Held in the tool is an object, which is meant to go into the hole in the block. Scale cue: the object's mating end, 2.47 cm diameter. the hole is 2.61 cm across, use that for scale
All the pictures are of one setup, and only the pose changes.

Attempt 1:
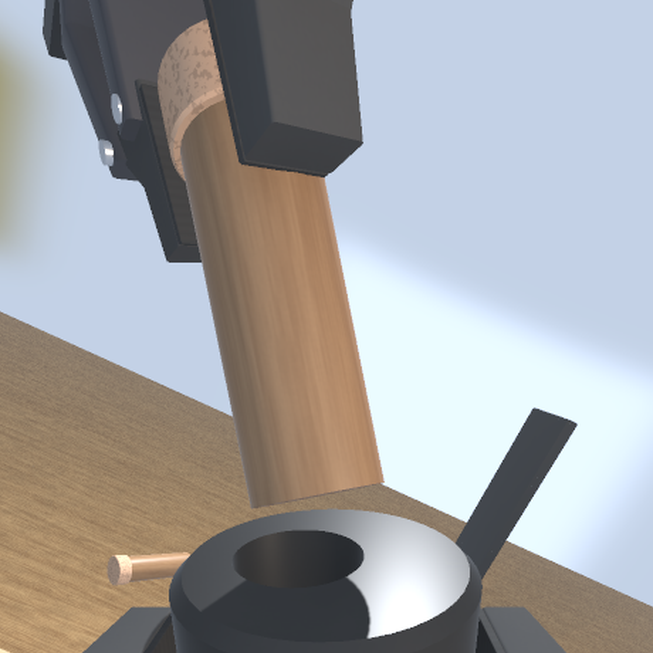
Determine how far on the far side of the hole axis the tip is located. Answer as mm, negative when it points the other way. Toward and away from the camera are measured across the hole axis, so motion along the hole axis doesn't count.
-4

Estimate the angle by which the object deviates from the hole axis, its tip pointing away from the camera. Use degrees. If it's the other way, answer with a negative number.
-19.2

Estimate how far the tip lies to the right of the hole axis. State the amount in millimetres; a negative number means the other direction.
4
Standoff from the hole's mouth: 14 mm

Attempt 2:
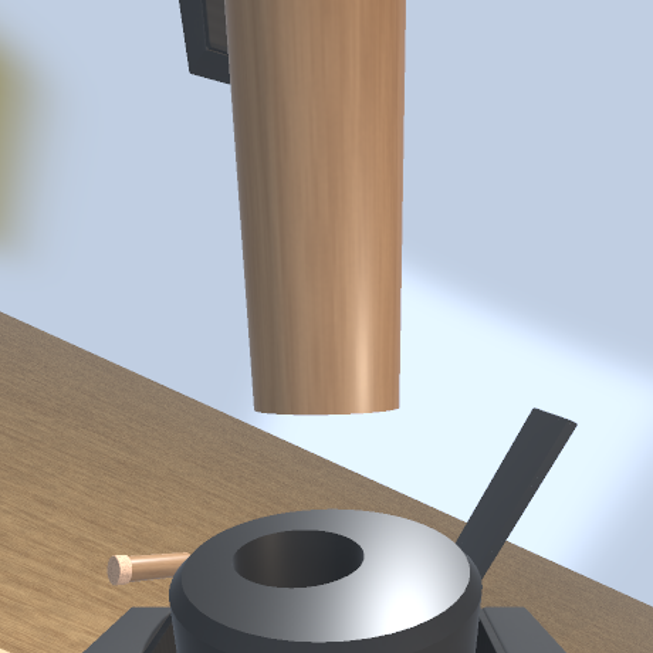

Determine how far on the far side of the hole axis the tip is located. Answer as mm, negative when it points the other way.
-4

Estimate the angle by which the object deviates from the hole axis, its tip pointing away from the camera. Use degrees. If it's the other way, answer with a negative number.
-2.8

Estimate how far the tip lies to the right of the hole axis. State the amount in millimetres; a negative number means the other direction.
6
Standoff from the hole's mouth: 30 mm

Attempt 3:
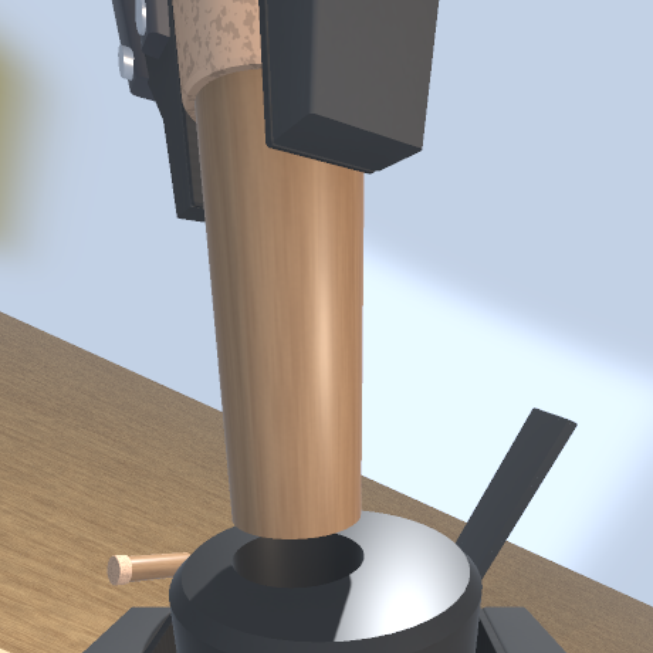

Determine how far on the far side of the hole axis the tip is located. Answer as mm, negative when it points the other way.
0

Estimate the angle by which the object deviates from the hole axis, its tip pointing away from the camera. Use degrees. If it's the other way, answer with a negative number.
0.0

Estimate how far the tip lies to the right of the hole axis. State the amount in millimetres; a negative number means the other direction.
0
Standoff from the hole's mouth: 9 mm

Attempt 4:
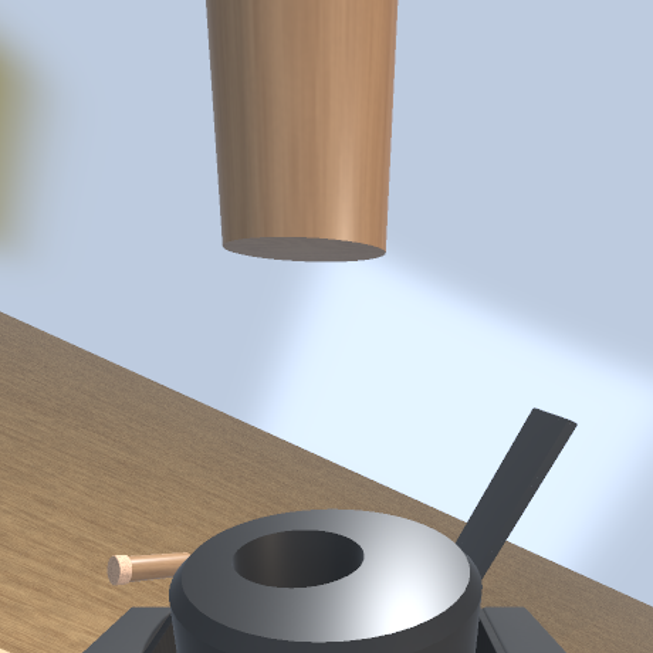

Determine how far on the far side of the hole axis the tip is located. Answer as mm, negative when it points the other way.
-4

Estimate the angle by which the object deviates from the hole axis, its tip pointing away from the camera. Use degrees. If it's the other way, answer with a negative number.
2.6

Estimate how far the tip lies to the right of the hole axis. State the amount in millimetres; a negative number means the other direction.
3
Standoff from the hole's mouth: 53 mm

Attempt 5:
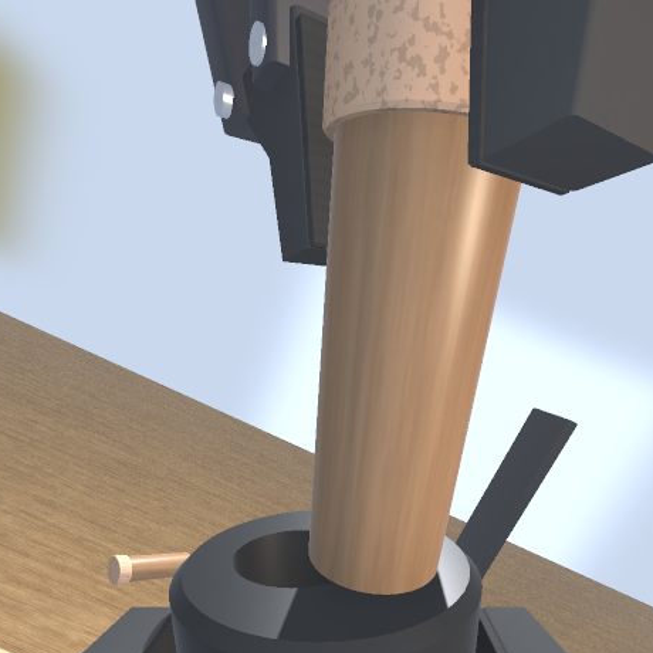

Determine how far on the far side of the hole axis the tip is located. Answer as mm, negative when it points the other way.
-4

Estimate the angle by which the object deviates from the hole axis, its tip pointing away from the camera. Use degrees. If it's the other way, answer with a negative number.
7.6

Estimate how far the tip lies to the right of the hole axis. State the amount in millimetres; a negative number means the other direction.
14
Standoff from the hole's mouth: 2 mm

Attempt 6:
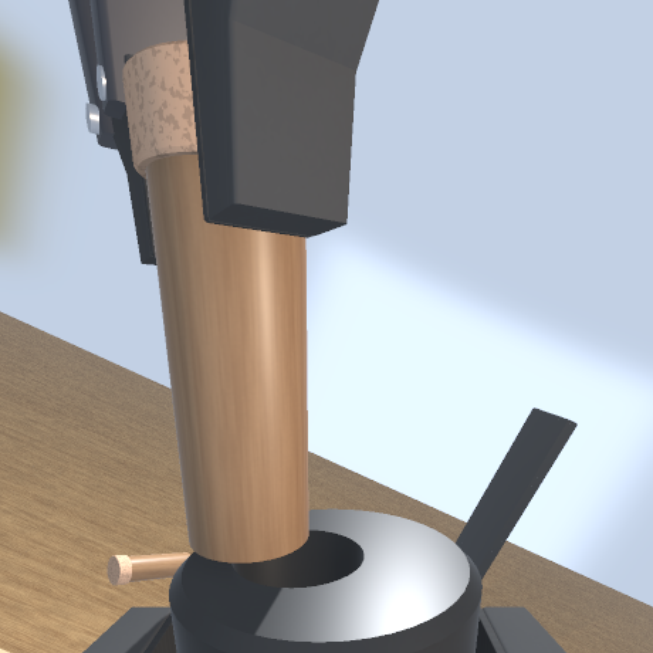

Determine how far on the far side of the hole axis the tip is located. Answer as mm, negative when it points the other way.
8

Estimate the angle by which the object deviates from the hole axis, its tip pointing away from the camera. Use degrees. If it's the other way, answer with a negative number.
2.6

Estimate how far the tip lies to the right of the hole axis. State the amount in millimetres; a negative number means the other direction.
-10
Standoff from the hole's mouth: 2 mm

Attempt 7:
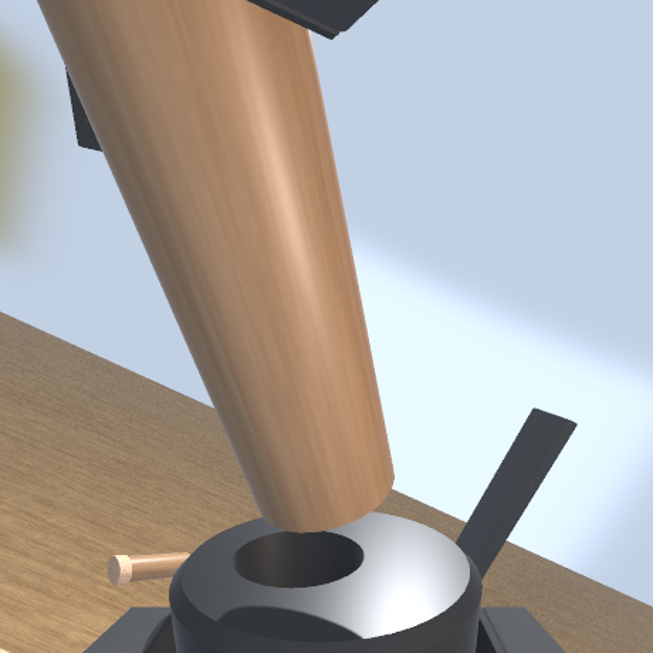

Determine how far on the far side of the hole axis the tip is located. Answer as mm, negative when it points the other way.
-6

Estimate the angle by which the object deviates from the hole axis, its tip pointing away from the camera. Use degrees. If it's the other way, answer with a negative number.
17.2

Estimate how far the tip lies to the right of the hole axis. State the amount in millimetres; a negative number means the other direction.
5
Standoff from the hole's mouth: 16 mm
